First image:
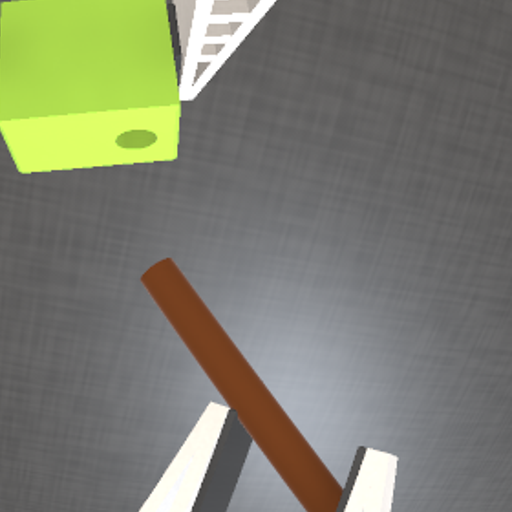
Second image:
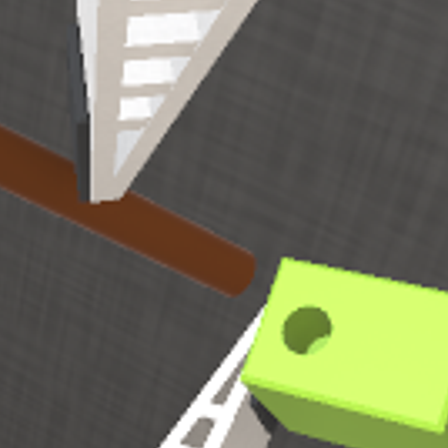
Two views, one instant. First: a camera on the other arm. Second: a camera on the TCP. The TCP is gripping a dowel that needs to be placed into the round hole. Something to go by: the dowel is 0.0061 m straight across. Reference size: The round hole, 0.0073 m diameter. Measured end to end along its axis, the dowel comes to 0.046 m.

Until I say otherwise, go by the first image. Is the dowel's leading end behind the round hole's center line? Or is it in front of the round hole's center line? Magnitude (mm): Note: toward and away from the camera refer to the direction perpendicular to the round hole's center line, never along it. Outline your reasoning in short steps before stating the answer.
The first image: tip at (156, 270), round hole at (136, 139)
The second image: tip at (238, 273), round hole at (306, 330)
Let g be the gap along the axis, d the offset away from the first image's camera, and s the offset to the right in the first image
s ≈ 1.1 mm
In the first image it looks 20.3 mm out along the axis: 0.88 g + 0.47 d = 20.3
In the second image it looks -2.4 mm across the axis (right is positive): 0.79 d - 0.61 s = -2.4
Solving: g = 24.2 mm, d = -2.2 mm
=> in front, 2.2 mm
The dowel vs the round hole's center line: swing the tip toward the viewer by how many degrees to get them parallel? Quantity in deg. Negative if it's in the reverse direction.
+5
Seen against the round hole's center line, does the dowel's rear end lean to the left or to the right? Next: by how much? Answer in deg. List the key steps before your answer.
Tip at (156, 270)
30 mm back along its center line: (272, 429)
If it were straight, that would be at (176, 465)
The difference has a component of 97.7 px to the right
At about 6.98 px/mm, that's 97.7 / 6.98 = 14.0 mm
Its rear end leans asin(14.0 / 30) = 28° that way, so its tip points to the left
=> right, 28°
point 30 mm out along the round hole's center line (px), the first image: (153, 310)
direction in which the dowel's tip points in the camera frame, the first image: [-0.54, -0.71, 0.44]
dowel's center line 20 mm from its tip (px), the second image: (105, 208)
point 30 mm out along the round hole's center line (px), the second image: (236, 238)
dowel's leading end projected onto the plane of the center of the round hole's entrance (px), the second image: (294, 343)
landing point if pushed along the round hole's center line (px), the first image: (142, 133)
